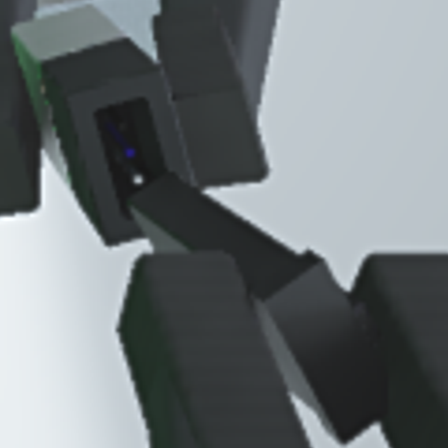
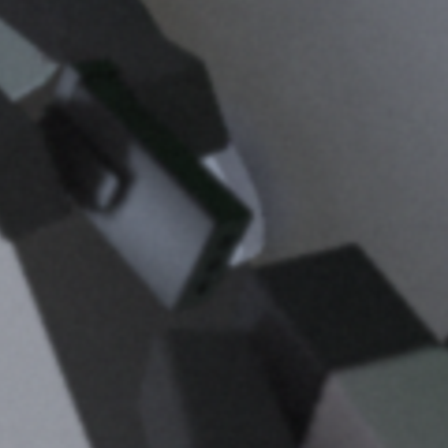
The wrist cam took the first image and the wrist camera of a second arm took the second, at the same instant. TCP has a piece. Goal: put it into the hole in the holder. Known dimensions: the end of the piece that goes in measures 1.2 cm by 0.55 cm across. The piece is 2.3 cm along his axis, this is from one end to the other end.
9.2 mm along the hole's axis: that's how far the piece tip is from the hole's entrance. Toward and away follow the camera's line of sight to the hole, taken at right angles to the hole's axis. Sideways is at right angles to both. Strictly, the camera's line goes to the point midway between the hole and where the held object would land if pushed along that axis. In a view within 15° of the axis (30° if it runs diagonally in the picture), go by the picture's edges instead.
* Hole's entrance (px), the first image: (135, 158)
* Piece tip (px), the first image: (176, 235)
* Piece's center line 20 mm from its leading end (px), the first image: (312, 337)
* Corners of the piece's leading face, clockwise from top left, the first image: (123, 199), (170, 167), (228, 272), (182, 304)
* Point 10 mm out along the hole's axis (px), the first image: (170, 201)
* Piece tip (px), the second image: (214, 265)
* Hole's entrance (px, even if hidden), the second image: (280, 319)
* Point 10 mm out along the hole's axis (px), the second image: (216, 231)
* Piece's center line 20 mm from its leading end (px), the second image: (82, 126)
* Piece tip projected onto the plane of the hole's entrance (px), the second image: (272, 346)
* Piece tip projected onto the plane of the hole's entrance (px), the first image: (143, 194)
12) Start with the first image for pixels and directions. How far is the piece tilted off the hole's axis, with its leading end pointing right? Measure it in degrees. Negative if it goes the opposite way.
-10
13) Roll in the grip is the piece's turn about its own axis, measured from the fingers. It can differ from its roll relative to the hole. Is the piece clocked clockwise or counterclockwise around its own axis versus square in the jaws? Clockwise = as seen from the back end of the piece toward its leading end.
Counterclockwise
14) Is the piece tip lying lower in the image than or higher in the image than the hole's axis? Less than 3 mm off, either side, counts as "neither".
Lower
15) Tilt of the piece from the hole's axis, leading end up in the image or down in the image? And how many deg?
Down, 4°
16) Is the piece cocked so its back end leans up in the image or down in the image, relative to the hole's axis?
Up
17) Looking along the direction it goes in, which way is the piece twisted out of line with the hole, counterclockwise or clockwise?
It's twisted 13° counterclockwise out of line.
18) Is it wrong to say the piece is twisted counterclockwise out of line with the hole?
No
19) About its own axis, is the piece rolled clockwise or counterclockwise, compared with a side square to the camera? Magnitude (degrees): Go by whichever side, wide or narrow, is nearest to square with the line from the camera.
Clockwise, 23°
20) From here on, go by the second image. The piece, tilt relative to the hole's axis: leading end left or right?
Right
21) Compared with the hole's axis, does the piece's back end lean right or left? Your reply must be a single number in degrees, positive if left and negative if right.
8
